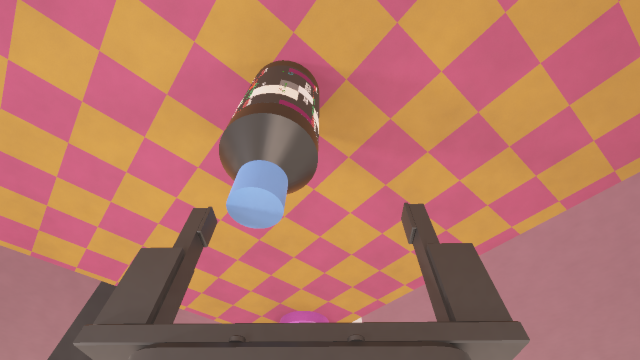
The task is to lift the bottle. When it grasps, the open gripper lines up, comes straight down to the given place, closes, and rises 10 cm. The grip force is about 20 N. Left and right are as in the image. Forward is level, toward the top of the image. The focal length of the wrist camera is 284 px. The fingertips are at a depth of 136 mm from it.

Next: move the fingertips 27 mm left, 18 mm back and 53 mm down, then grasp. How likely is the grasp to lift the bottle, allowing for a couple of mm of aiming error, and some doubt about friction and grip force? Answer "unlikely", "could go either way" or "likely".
could go either way
